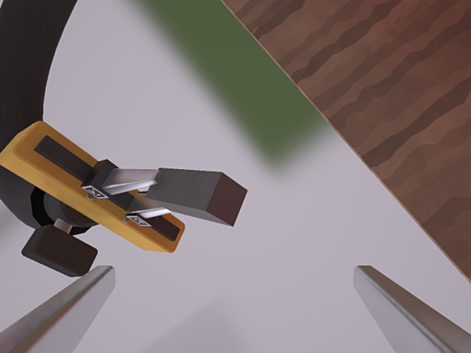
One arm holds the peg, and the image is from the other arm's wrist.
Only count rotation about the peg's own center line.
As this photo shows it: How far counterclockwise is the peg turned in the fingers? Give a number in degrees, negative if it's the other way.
8
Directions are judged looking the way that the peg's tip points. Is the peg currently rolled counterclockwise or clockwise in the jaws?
clockwise
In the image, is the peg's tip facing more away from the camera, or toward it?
toward
